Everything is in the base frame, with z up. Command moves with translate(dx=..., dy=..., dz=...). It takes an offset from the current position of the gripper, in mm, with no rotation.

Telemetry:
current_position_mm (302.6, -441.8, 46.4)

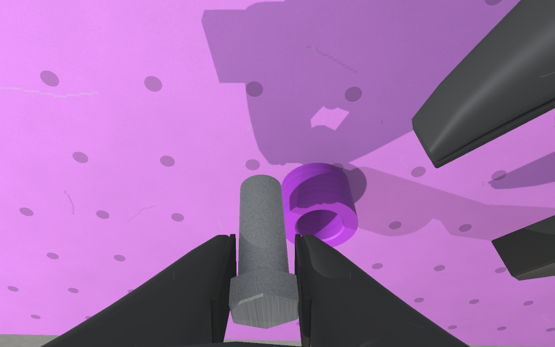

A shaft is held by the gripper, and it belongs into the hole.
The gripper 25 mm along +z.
translate(dx=0.0, dy=0.0, dz=25.0)
